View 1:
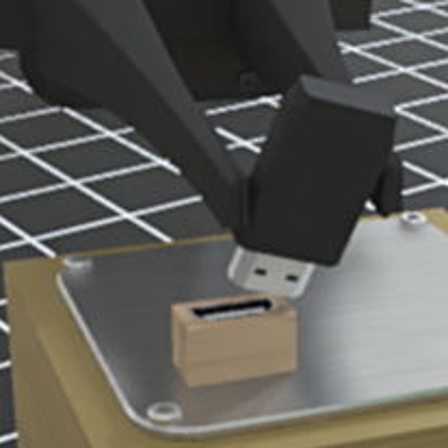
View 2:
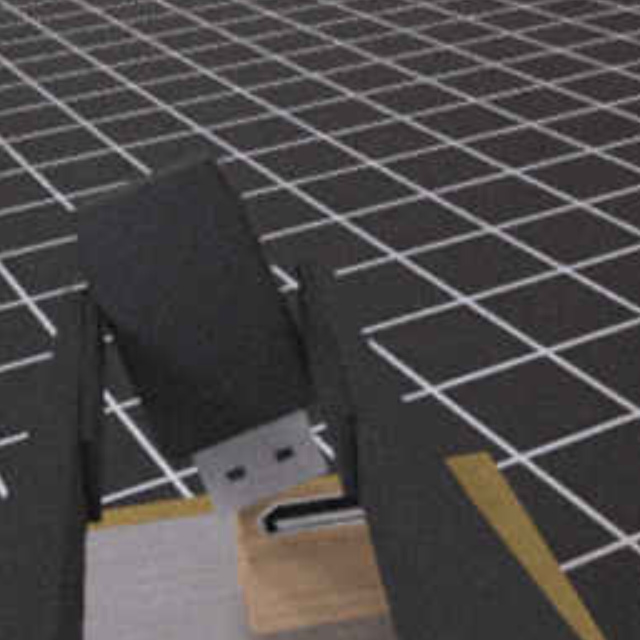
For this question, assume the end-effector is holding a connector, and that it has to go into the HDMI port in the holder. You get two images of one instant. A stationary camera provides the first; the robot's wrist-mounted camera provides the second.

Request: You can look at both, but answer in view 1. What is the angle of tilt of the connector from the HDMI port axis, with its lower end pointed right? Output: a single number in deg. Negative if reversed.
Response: -20

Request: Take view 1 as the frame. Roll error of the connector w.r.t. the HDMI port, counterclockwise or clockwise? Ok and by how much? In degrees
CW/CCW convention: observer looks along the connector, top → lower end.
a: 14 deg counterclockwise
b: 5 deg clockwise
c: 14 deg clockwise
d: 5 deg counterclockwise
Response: b

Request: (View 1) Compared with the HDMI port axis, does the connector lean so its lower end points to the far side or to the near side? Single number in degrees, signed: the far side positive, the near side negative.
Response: +8

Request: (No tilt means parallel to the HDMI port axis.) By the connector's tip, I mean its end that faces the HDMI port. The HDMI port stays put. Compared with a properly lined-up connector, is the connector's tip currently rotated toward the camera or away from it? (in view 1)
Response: The tip is rotated 8° away from the camera.

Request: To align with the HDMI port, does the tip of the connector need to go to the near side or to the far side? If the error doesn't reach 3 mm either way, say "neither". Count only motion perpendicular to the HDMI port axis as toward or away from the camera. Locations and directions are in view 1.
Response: neither
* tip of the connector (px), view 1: (265, 286)
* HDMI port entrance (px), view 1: (234, 309)
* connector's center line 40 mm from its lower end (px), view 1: (348, 98)
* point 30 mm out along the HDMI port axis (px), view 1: (232, 152)
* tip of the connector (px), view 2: (272, 489)
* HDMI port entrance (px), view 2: (322, 511)
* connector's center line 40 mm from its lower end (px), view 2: (142, 183)
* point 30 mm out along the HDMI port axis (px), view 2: (310, 285)
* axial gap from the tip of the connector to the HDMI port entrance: 4 mm
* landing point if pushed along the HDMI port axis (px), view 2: (274, 517)
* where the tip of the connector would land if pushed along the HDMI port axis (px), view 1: (265, 306)

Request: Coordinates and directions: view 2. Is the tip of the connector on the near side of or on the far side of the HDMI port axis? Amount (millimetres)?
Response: near side, 1 mm

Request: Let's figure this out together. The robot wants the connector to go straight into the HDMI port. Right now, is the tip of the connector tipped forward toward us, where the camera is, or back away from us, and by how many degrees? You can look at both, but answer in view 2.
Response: Forward toward us, 11 degrees.

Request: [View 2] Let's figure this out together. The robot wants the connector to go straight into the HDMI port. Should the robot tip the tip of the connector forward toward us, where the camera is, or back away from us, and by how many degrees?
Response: Back away from us, 11 degrees.
